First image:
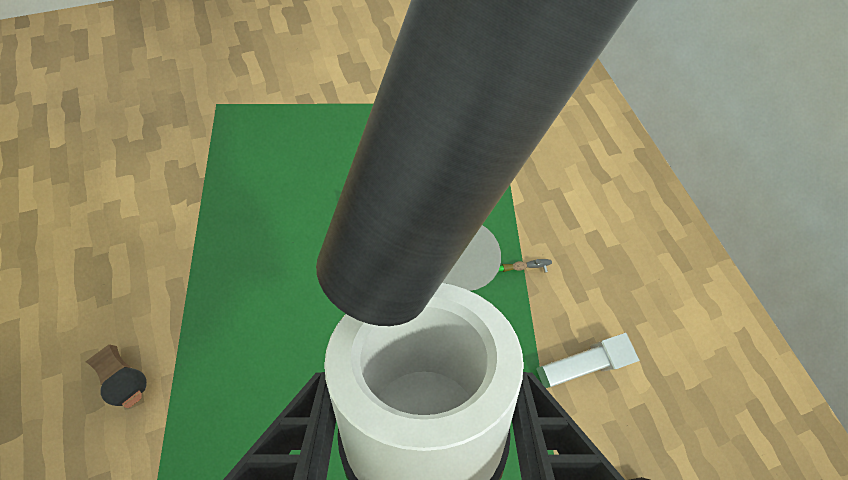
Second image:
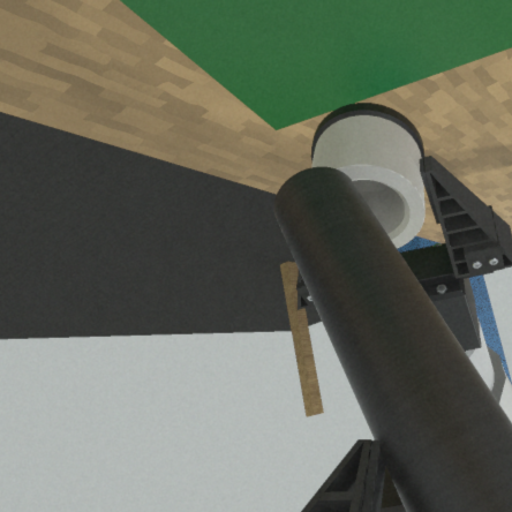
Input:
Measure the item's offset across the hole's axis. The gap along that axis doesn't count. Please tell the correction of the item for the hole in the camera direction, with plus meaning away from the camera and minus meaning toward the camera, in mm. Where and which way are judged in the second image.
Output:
+10 mm

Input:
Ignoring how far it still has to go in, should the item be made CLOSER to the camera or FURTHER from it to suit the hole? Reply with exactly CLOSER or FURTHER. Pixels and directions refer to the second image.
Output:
FURTHER

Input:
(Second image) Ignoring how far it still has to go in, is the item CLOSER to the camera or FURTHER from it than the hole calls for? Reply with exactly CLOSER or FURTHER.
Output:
CLOSER

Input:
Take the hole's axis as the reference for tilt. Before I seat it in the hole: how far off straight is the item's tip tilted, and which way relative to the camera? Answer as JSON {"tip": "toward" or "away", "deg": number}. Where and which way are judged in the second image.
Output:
{"tip": "away", "deg": 7}

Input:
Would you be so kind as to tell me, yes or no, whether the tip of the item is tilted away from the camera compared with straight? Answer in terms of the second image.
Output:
Yes

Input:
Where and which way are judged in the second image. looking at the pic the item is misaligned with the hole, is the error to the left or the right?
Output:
to the left

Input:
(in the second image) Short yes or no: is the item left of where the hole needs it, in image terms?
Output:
Yes

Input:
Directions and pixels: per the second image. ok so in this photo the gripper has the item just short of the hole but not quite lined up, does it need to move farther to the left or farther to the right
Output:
farther to the right

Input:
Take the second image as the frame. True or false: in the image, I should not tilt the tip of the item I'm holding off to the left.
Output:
True

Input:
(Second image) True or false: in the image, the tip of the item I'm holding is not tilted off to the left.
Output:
False

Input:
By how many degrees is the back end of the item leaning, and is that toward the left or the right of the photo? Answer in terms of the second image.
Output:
23°, toward the right.
